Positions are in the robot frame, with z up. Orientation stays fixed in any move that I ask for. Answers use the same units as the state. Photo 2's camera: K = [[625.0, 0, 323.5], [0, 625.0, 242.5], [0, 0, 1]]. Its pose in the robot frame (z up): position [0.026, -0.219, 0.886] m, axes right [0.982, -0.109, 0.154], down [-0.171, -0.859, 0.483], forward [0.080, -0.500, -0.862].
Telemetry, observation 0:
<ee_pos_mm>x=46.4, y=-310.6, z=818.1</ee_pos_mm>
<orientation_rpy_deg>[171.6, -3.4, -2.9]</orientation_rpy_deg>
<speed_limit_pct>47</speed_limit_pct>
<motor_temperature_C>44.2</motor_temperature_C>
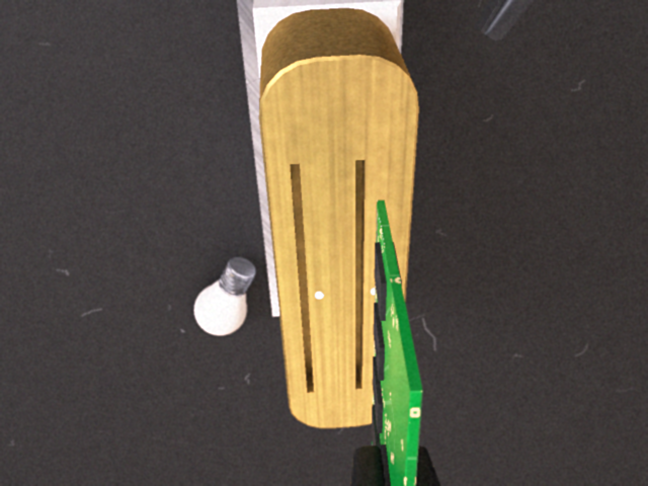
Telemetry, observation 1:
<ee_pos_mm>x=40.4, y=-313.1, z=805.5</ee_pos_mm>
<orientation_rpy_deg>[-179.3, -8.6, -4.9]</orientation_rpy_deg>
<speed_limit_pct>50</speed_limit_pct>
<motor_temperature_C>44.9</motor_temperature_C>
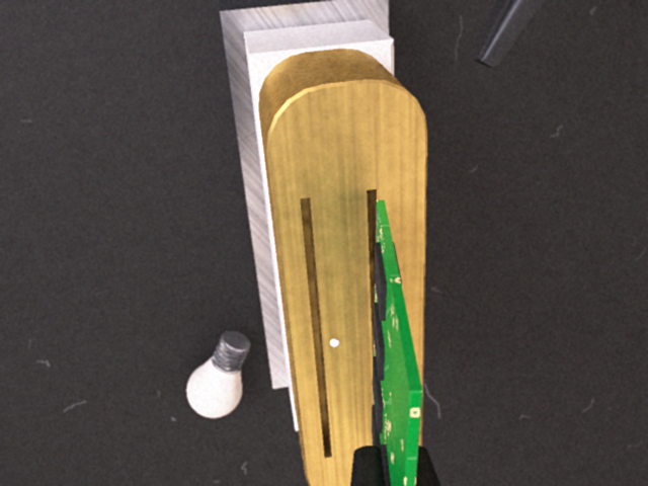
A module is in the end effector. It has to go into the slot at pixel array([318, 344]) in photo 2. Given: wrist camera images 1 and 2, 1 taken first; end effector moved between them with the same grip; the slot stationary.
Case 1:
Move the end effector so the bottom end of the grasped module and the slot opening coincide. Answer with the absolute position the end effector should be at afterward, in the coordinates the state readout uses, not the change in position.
x=27.2, y=-312.6, z=801.3
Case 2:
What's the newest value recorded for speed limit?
50%
